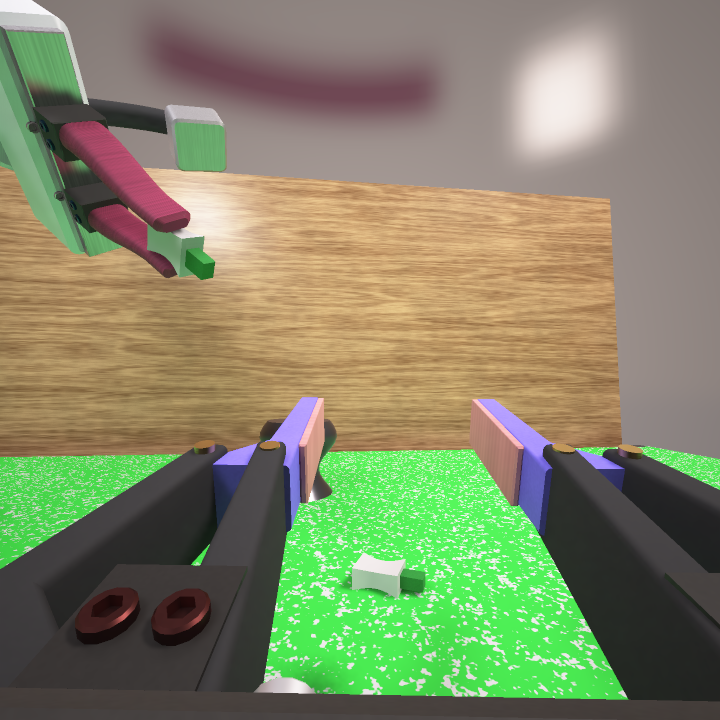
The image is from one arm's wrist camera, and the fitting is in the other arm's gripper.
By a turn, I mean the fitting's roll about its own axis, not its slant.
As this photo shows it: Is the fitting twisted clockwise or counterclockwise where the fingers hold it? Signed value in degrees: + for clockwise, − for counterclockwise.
12
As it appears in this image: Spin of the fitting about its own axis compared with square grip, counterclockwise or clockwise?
Clockwise
